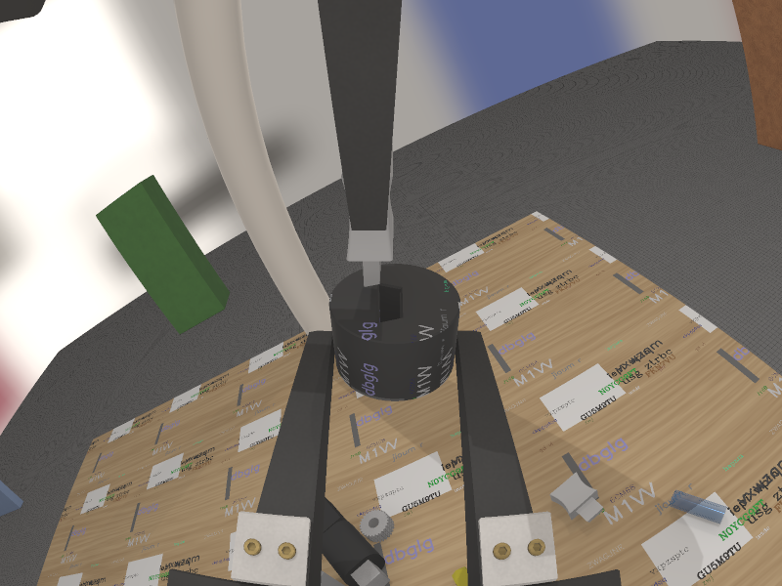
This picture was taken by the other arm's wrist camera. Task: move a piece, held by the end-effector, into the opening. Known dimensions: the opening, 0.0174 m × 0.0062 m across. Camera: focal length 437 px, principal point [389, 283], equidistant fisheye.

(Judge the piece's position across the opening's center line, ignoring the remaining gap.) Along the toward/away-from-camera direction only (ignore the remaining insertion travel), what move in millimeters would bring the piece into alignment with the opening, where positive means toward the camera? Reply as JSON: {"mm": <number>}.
{"mm": 8}
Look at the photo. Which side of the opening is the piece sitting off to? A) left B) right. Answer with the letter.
A
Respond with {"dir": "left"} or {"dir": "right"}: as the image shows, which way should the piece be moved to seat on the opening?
{"dir": "right"}
